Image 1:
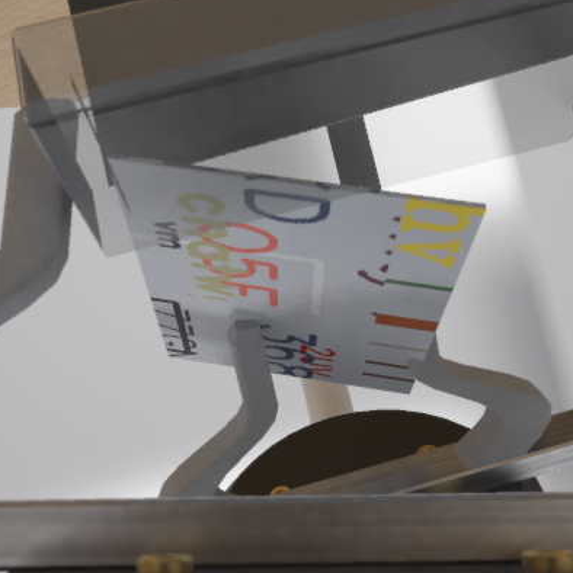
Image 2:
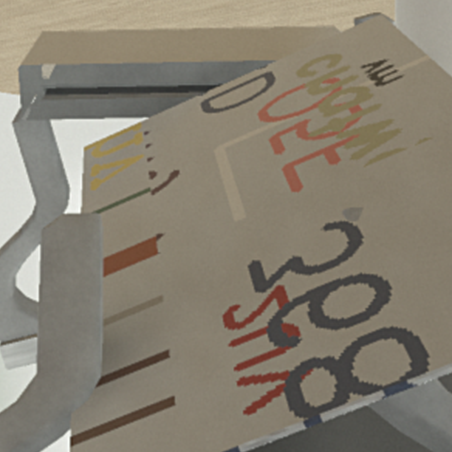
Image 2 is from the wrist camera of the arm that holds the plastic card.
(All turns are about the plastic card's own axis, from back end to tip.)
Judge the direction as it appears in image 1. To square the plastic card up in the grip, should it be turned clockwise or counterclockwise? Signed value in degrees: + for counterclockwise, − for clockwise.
23
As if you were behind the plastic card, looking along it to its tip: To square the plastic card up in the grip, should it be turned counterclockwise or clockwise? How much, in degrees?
23° clockwise
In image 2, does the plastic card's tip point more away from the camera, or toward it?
Away
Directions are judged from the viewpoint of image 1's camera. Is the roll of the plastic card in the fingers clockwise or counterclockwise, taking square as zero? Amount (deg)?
23° clockwise
